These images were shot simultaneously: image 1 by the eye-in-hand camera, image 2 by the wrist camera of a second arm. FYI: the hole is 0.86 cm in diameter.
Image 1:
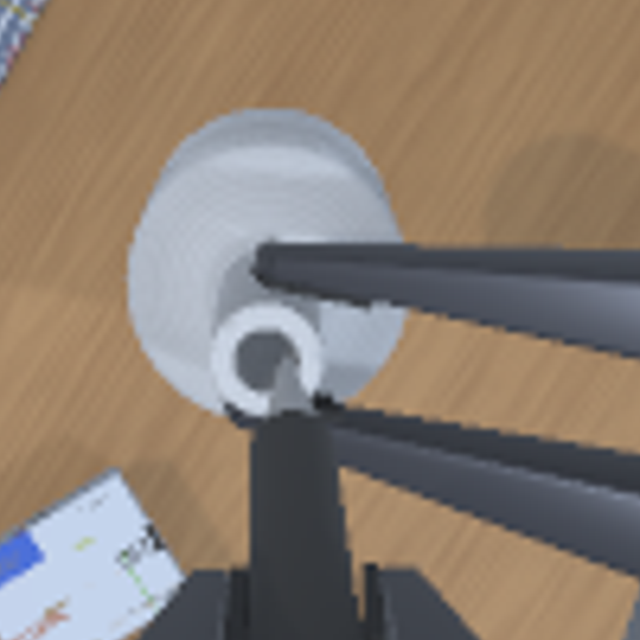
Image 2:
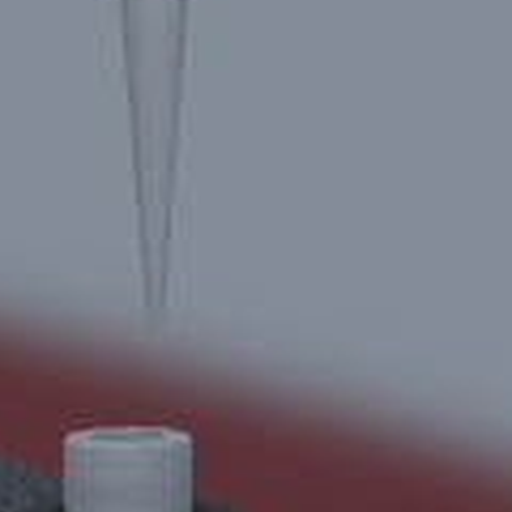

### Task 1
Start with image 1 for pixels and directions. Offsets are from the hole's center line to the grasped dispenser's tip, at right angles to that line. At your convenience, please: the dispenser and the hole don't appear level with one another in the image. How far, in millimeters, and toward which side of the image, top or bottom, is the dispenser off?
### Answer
Toward the top, 2.7 mm

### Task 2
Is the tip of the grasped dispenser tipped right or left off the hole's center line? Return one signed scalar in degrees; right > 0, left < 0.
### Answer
-1

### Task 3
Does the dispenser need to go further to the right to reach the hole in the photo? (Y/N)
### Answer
N

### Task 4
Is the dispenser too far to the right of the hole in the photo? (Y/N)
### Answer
Y

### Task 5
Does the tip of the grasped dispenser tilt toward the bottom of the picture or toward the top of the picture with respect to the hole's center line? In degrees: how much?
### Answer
0°

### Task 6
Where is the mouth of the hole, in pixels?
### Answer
[266, 361]

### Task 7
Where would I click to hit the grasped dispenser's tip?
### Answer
[286, 362]

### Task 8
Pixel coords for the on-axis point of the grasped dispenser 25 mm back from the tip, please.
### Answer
[290, 418]

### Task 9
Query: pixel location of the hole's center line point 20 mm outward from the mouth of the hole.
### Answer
[265, 402]

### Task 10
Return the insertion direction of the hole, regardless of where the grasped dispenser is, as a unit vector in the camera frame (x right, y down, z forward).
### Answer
[-0.02, -0.35, 0.94]

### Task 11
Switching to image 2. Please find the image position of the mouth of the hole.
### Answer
[127, 435]

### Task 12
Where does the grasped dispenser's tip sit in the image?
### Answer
[155, 337]

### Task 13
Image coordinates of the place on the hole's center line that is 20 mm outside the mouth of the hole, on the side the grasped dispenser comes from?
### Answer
[125, 258]

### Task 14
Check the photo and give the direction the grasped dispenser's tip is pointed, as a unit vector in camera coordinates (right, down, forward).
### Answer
[0.01, 0.98, 0.22]

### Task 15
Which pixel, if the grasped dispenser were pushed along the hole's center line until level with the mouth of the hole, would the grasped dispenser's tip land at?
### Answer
[156, 437]

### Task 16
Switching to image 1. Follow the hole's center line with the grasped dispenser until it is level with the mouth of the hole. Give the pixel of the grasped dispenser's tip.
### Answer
[286, 340]

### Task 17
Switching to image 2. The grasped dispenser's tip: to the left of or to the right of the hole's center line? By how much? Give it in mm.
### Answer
3.3 mm right

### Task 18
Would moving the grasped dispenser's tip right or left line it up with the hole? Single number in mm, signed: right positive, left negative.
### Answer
-3.3

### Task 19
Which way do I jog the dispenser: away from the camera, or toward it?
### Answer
away

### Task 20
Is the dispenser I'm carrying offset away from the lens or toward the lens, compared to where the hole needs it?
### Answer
It's offset toward the lens.
